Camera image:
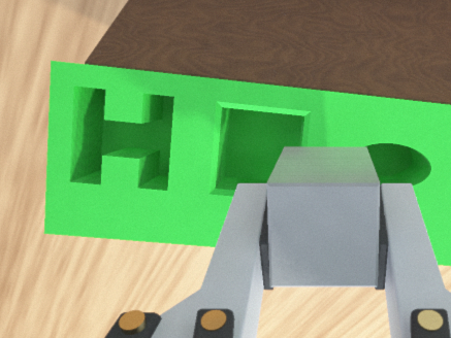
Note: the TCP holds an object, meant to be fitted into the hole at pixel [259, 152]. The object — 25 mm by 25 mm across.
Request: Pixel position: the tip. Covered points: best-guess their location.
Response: (325, 185)

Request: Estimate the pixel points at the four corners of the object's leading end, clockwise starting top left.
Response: (286, 148), (364, 148), (363, 222), (288, 222)

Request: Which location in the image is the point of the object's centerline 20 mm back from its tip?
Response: (324, 205)

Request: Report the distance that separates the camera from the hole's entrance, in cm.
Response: 16.4 cm

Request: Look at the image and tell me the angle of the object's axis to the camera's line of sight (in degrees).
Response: 15

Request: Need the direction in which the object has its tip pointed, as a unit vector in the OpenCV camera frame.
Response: [0.00, -0.22, 0.98]

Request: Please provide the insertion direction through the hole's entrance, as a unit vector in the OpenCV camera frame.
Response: [-0.08, -0.13, 0.99]

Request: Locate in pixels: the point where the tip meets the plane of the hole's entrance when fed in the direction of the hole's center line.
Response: (323, 180)

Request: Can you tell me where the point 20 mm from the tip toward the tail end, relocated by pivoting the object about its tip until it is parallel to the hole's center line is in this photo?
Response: (330, 199)

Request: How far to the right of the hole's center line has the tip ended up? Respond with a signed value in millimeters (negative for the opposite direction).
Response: 20.8

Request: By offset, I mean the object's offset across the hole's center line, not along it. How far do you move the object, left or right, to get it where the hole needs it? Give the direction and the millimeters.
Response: 20.8 mm left

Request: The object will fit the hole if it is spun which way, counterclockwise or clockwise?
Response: clockwise

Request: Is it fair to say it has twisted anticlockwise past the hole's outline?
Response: Yes

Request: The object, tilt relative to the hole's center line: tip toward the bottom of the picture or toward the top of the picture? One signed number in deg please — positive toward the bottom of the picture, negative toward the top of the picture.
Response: -5

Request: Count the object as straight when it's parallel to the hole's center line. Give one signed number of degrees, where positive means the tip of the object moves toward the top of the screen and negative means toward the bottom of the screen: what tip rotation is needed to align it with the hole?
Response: -5

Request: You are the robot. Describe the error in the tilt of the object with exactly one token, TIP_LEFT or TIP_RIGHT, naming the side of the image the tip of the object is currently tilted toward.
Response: TIP_RIGHT

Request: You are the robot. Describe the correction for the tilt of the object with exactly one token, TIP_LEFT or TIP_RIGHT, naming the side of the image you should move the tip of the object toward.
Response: TIP_LEFT

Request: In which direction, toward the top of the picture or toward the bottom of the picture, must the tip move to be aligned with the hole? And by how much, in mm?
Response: 9.3 mm up

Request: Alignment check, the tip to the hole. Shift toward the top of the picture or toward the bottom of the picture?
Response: Up
